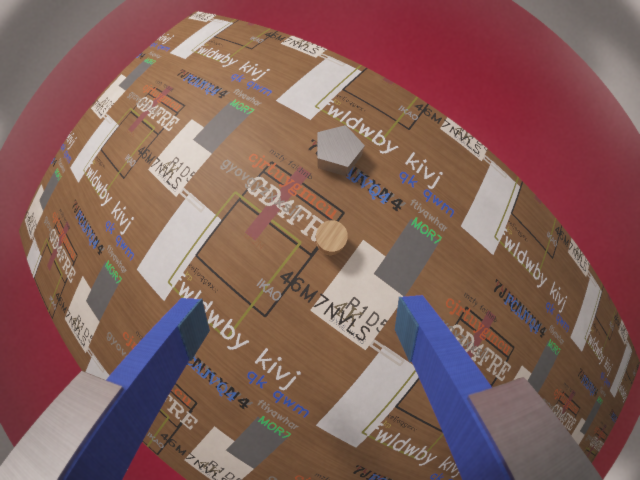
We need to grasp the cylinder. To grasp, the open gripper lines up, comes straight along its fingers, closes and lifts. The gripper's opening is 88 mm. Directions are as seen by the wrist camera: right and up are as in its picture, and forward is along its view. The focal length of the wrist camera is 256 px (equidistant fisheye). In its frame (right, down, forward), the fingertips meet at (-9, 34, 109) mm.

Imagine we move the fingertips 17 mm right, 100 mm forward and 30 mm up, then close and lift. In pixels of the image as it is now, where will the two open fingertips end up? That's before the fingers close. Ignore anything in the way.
(275, 245) and (381, 243)

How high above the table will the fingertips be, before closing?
11 mm

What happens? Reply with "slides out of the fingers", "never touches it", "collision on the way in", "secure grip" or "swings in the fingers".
secure grip
